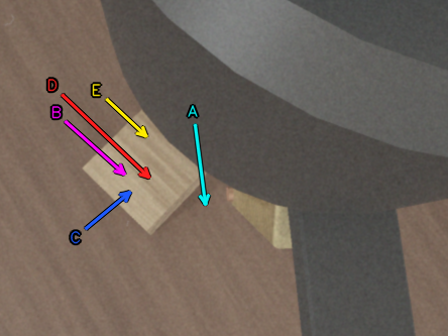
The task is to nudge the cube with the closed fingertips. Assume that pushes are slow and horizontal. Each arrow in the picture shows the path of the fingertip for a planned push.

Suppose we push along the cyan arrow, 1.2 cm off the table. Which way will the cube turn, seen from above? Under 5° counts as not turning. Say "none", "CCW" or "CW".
CW
